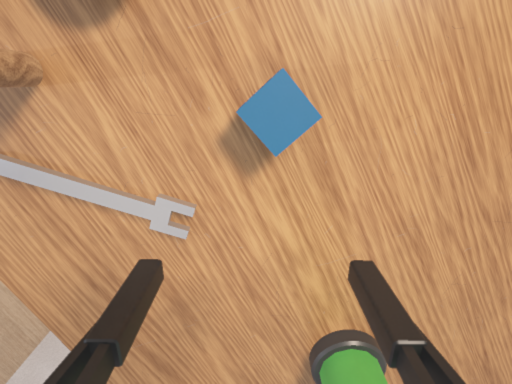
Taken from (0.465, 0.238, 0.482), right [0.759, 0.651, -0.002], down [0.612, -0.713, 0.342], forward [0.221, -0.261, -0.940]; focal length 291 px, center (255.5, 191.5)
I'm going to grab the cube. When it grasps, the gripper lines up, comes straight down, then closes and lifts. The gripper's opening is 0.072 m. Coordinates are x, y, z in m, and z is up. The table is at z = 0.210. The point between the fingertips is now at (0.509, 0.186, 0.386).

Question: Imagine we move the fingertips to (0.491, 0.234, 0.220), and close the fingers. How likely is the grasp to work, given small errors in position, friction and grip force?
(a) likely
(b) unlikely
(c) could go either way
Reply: a

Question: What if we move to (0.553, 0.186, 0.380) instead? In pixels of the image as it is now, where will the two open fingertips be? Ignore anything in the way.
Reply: (251, 316) and (413, 317)

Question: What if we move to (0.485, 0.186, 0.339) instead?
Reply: (152, 191) and (290, 192)
